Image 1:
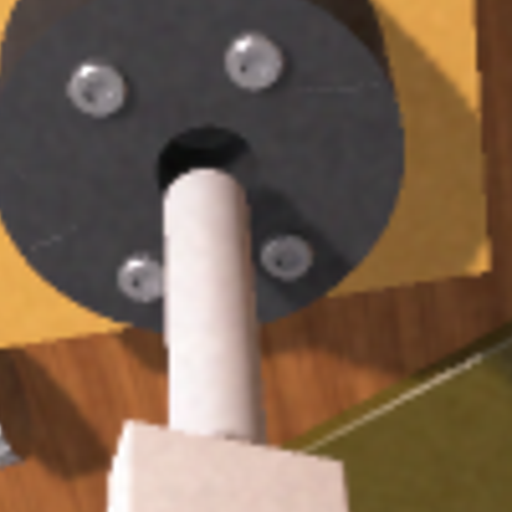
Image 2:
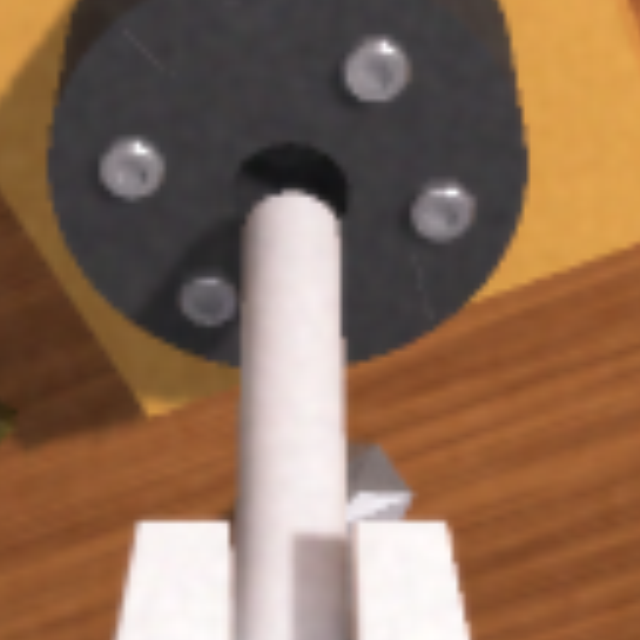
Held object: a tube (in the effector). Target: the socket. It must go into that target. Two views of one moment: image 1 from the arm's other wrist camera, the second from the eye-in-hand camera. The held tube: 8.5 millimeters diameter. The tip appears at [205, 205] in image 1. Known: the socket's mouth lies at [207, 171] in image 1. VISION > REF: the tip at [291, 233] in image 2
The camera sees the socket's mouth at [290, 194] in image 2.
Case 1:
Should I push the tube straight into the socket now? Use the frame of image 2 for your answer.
Yes. It's lined up and straight, so push it straight in.
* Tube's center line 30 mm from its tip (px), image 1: [216, 394]
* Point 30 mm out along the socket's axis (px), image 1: [217, 350]
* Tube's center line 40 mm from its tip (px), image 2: [291, 550]
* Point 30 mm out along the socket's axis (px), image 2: [289, 408]
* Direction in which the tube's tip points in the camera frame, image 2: [0.00, -0.72, 0.70]
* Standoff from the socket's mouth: 6.6 mm
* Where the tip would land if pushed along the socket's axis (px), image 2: [291, 190]
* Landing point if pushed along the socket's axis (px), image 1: [203, 169]
